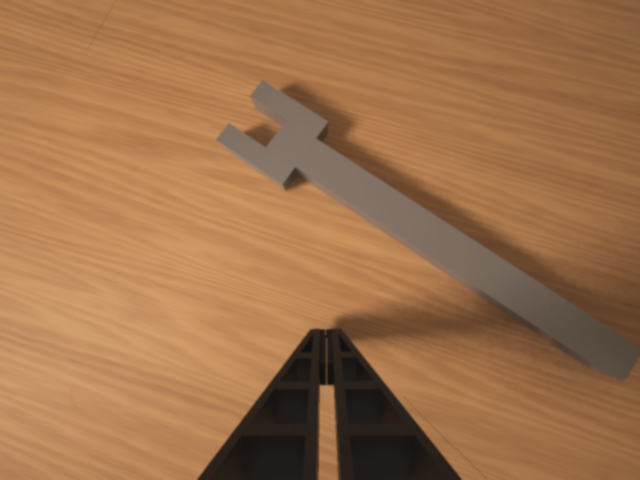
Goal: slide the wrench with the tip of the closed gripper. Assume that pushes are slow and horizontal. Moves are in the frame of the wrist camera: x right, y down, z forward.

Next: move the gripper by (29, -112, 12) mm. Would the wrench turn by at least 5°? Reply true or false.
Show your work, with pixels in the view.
The push goes from (326, 338) to (384, 103).
In the view, it goes mostly up.
The center of mass is at (399, 218).
The push's line passes left of the center of mass.
Pushing up, left of the center of mass, turns it clockwise.
Answer: true
